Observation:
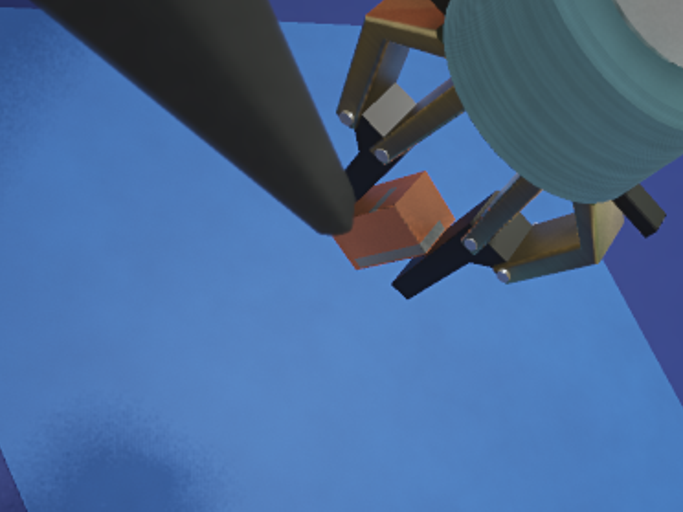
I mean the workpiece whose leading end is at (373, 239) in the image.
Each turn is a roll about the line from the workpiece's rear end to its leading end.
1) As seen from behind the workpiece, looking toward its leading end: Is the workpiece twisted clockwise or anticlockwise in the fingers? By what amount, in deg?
Anticlockwise, 19°
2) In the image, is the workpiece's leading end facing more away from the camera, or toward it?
Toward
